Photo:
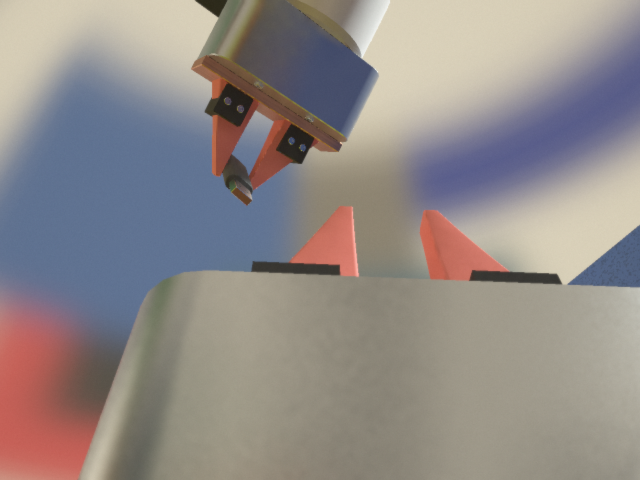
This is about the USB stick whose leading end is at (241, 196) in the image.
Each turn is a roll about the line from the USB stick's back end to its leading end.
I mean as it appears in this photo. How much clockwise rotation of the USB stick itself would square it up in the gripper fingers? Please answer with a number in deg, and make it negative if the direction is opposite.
-12
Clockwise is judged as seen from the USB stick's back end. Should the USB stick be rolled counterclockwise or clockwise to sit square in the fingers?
clockwise
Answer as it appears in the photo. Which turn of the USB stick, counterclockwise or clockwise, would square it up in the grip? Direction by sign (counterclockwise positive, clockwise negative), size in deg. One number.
12
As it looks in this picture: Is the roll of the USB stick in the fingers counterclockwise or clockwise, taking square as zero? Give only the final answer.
clockwise
